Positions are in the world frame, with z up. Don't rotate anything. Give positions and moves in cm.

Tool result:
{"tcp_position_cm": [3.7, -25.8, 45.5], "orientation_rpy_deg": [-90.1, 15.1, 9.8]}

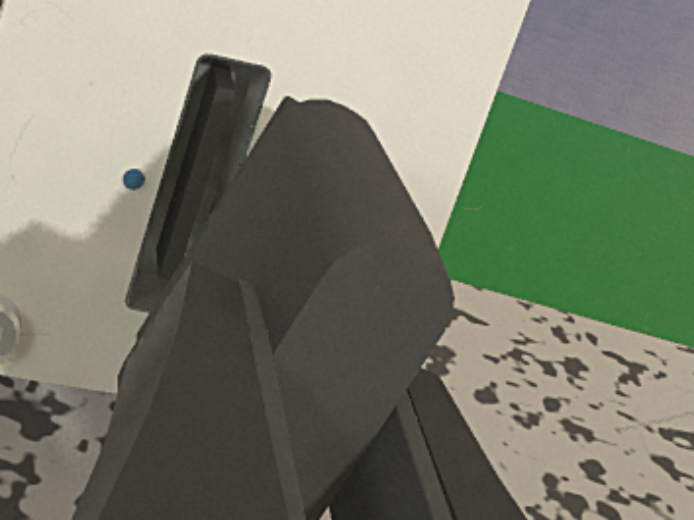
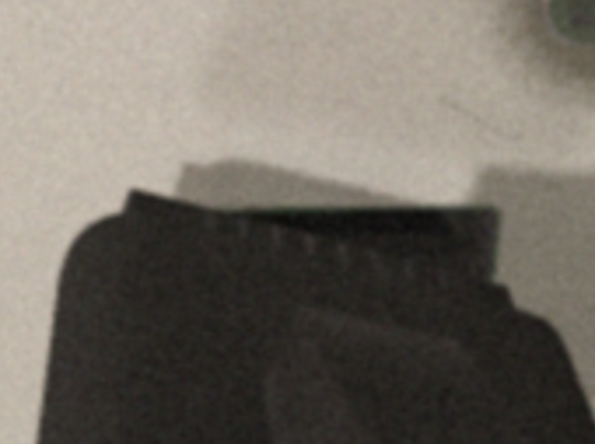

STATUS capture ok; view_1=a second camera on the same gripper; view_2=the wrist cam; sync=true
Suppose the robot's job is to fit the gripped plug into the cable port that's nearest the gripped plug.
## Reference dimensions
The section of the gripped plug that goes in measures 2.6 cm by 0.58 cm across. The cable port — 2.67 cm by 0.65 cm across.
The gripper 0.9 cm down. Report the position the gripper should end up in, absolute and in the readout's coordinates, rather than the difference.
[3.7, -25.8, 44.6]
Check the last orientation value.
[-90.1, 15.1, 9.8]
